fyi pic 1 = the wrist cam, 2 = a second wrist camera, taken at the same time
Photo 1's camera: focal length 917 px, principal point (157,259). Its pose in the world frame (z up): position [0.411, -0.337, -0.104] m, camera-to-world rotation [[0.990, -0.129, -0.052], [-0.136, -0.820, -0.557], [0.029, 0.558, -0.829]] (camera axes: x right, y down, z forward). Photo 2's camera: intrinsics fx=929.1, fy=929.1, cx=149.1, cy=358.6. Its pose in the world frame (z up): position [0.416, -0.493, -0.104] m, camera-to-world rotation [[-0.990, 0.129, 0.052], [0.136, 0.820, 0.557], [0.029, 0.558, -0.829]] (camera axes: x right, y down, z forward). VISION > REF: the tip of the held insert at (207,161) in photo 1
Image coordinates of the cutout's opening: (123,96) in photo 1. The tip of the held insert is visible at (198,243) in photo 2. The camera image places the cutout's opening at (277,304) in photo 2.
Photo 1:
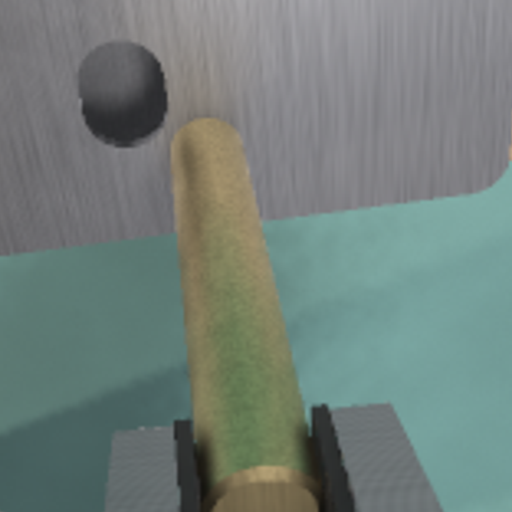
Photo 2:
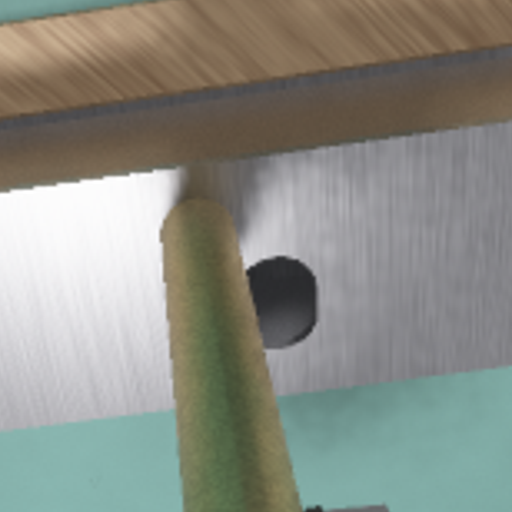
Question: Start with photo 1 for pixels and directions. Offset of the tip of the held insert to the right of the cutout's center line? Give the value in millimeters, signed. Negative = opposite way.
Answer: 13.9

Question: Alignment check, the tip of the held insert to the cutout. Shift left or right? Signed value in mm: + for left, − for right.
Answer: 13.9

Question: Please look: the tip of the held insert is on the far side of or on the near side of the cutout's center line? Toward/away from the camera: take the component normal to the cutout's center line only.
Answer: Far side

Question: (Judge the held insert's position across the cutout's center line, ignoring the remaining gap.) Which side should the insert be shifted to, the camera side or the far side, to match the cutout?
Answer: The camera side, 14.1 mm.
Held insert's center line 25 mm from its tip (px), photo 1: (219,235)
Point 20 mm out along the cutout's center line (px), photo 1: (123,148)
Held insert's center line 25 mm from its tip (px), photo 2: (210,316)
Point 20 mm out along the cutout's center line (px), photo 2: (294,365)
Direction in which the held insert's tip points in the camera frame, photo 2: [-0.03, -0.56, 0.83]
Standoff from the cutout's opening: 0.1 mm
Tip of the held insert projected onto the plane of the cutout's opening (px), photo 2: (198,243)
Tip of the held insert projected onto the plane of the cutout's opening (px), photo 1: (207,161)
